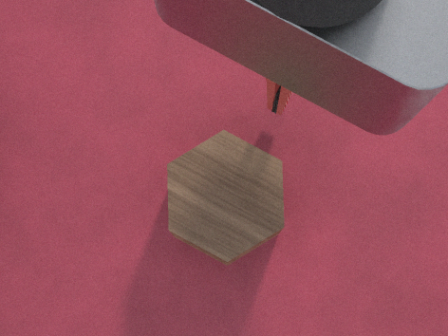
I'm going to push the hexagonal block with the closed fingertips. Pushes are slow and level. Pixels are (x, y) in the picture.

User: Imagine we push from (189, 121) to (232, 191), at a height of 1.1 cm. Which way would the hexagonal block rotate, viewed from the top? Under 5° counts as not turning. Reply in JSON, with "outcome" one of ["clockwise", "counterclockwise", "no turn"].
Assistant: {"outcome": "clockwise"}
